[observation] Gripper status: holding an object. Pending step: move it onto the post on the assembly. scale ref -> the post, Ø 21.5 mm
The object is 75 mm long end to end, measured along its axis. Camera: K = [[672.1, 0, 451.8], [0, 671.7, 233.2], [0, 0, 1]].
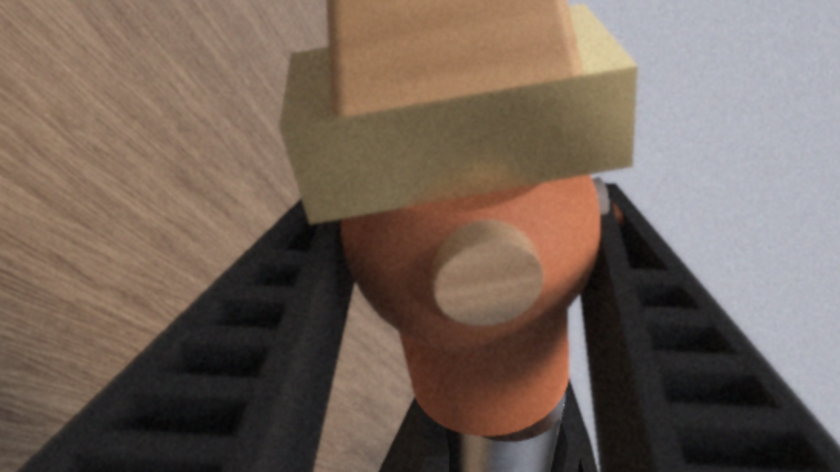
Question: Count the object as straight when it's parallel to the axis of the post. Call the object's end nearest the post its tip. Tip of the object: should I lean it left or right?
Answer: Left.
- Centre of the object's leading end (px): (489, 369)
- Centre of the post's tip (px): (504, 390)
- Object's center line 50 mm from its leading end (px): (455, 112)
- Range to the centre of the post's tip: 12.4 cm
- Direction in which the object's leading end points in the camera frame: [0.12, 0.78, 0.61]
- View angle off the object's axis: 40 degrees
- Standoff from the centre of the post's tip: 5.6 mm
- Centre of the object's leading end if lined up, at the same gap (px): (507, 369)
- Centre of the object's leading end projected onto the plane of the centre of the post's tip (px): (487, 390)
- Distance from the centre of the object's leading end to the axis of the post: 3.1 mm
